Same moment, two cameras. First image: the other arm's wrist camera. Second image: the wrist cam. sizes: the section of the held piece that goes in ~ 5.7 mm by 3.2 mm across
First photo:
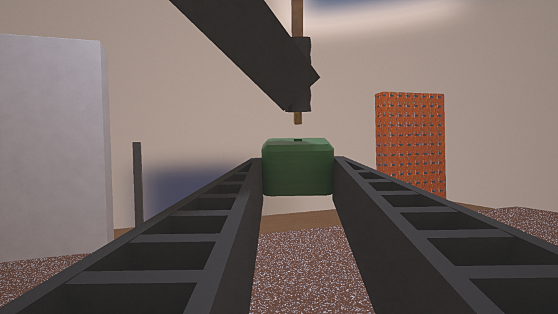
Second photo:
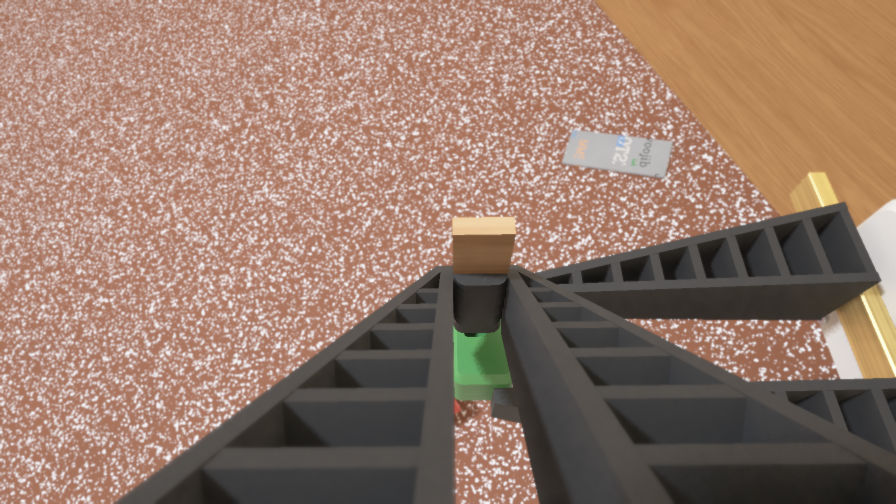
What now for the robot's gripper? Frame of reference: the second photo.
It's lined up and straight, so push it straight in.
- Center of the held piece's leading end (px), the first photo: x=297, y=123
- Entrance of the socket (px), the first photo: x=297, y=140
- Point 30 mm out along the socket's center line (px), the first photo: x=297, y=62
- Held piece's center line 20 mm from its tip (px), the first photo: x=297, y=71
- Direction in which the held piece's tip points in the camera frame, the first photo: [0.02, 0.97, 0.23]
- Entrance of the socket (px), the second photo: x=474, y=330
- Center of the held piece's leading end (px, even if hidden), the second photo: x=475, y=321
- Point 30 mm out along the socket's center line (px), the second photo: x=478, y=283
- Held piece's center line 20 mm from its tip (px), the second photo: x=478, y=289
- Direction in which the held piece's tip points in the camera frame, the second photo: [0.02, 0.49, 0.87]
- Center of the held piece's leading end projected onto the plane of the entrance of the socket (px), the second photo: x=475, y=330
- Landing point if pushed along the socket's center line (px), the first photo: x=298, y=140
